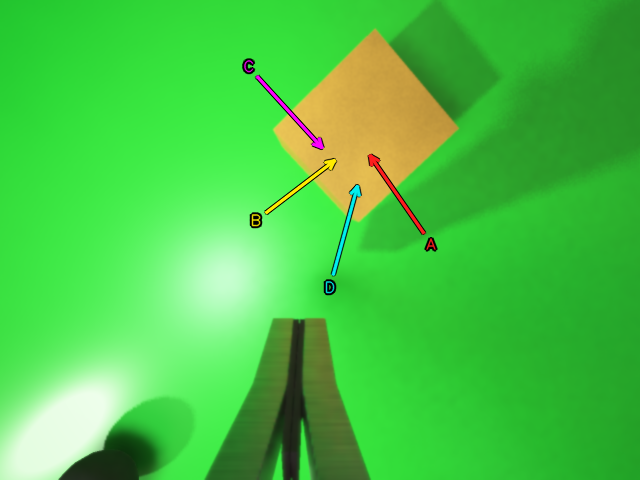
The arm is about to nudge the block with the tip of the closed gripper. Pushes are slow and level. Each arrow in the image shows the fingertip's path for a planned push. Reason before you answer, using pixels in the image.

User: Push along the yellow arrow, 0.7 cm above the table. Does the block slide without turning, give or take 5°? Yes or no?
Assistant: Center of mass: [359, 138]
Path: [266, 212] to [334, 160]
The line of the push goes through the center of mass.
That leaves almost no lever to turn it.
Answer: Yes
